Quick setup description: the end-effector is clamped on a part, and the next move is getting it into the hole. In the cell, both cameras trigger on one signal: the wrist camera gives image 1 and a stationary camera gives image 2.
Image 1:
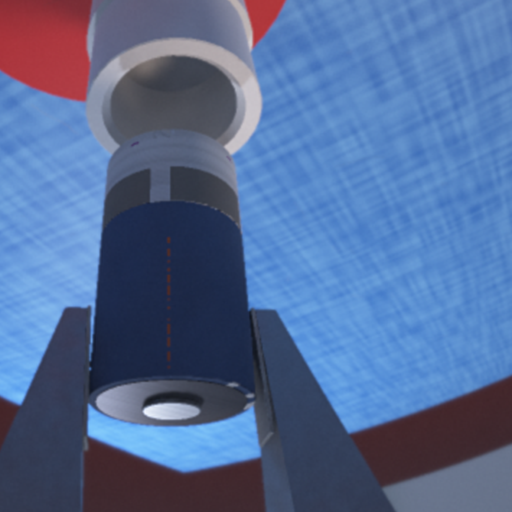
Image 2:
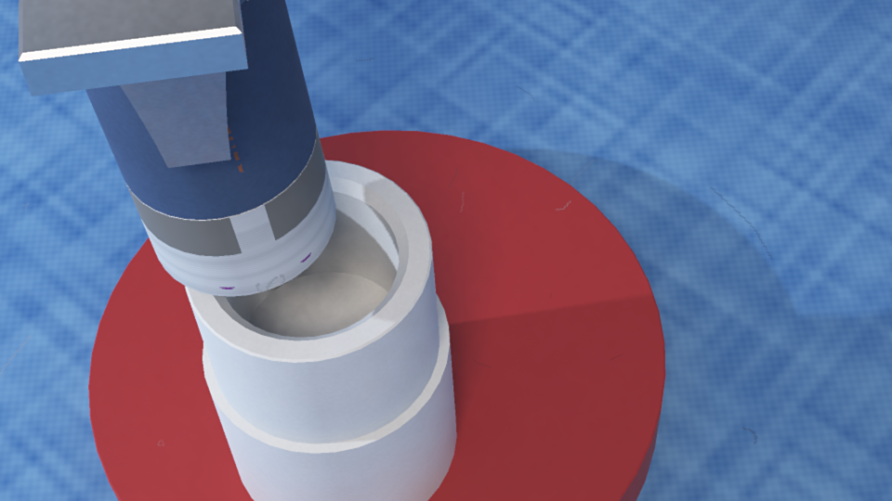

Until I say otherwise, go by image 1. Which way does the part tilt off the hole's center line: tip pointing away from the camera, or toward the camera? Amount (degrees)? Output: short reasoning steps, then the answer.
If it were straight, the part would be seen about 47° from end-on
It's seen about 49° from end-on
Its rear end leans 49 - 47 = 2° away from the camera, so its tip points toward the camera
=> Toward, 2°

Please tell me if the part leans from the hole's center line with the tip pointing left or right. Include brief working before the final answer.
Tip at [171, 173]
50 mm back along its center line: [171, 356]
If it were straight, that would be at [179, 351]
The difference has a component of 7.7 px left
At about 4.92 px/mm, that's 7.7 / 4.92 = 1.6 mm
Its rear end leans asin(1.6 / 50) = 2° that way, so its tip points right
=> Right

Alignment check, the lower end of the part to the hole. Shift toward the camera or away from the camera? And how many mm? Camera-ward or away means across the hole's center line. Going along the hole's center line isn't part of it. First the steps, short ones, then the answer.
Image 1: tip at [171, 173], hole at [174, 112]
Image 2: tip at [244, 221], hole at [307, 254]
Let g be the gap along the axis, d the offset away from image 1's camera, and s the offset to the right in image 1
s ≈ -1.5 mm
In image 1 it looks 15.5 mm out along the axis: 0.65 g + 0.76 d + 0.01 s = 15.5
In image 2 it looks -9.7 mm across the axis (right is positive): -1.0 d + 0.1 s = -9.7
Solving: g = 12.7 mm, d = 9.5 mm
=> Toward, 9.5 mm

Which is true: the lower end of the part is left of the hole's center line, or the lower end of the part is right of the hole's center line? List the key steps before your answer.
Tip at [171, 173], hole at [174, 112]
Gap along the axis ≈ 12.7 mm
Pushed straight in, it lands at [169, 139]
Its miss has a component of 5.8 px left
Scale that way ≈ 3.75 px/mm
Offset = 5.8 / 3.75 = 1.5 mm
=> Left
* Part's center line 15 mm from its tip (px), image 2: [226, 167]
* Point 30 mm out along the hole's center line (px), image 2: [285, 151]
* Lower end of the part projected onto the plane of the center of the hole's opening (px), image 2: [255, 262]

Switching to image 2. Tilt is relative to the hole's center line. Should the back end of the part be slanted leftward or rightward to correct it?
It should be slanted rightward.

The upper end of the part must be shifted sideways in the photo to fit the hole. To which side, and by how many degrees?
Right, 3°
